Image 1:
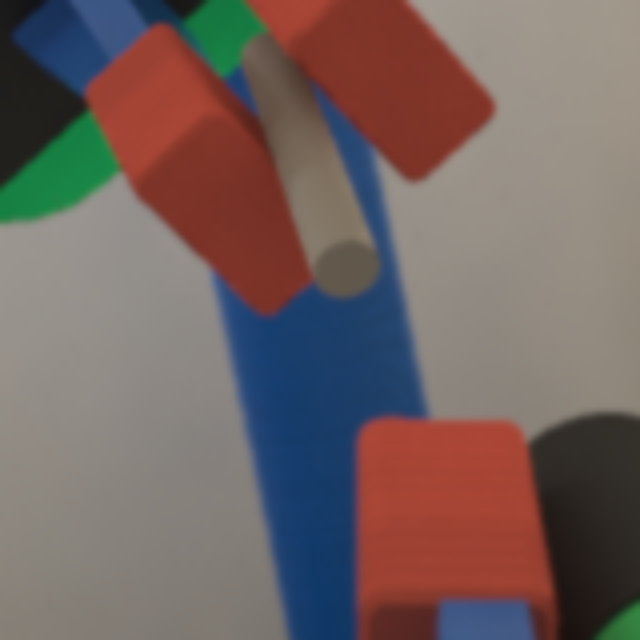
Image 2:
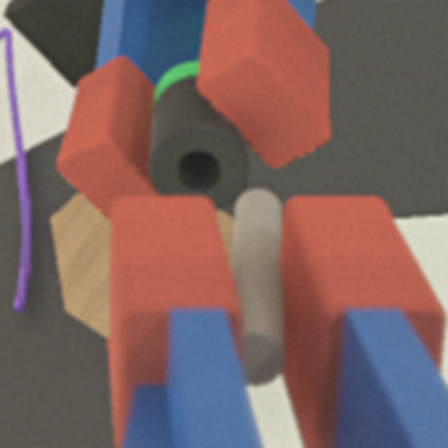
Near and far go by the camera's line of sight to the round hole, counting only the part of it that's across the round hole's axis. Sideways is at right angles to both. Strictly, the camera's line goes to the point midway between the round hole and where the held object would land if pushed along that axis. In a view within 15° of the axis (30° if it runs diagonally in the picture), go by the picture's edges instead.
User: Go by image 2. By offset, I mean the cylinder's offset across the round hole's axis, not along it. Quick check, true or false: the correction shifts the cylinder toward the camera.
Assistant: False

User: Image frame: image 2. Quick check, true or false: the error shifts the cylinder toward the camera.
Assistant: True

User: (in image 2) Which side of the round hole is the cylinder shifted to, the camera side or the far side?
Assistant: The camera side, 8.5 mm.

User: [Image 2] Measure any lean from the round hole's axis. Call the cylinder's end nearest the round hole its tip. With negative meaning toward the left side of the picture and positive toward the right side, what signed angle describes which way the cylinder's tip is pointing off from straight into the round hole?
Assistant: +3°

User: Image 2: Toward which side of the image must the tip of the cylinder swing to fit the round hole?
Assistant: Left

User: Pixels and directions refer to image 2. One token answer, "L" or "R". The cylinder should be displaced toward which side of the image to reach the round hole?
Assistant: L

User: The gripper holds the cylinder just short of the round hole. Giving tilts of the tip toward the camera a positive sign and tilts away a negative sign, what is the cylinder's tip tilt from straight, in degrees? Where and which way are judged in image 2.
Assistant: -6°

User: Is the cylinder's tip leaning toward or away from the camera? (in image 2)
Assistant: It's leaning away from the camera.

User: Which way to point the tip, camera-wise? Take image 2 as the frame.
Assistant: Toward the camera.
